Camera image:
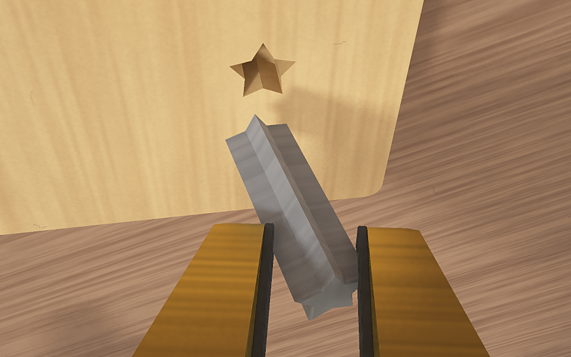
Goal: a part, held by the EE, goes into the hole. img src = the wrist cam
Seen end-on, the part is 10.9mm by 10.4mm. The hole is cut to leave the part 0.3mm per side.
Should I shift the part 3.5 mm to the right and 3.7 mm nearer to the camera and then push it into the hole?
No. Tilt the part's back end 11° to the left and 2° nearer to the camera, pivoting on its tip. Roll it 3° clockwise, as seen from its back end. Then make that move, and guide it straight in.
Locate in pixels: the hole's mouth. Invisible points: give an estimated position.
(262, 72)
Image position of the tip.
(256, 137)
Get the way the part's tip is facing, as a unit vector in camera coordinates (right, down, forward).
[-0.35, -0.69, 0.63]
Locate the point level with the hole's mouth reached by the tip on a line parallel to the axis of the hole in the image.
(247, 92)
